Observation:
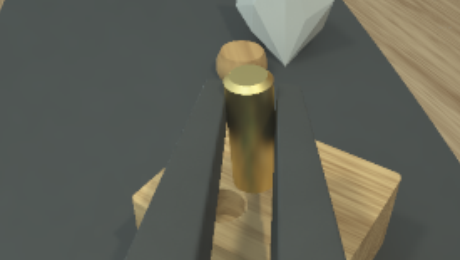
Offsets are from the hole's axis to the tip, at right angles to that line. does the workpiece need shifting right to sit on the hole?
no
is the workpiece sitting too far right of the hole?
yes
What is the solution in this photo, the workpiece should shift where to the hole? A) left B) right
A
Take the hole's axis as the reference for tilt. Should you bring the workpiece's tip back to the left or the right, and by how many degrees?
The left, 5°
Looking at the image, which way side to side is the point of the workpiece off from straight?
Right
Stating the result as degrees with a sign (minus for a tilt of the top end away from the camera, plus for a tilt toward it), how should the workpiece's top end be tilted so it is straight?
-2°
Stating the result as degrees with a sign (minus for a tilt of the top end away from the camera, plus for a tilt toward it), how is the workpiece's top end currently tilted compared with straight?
+2°
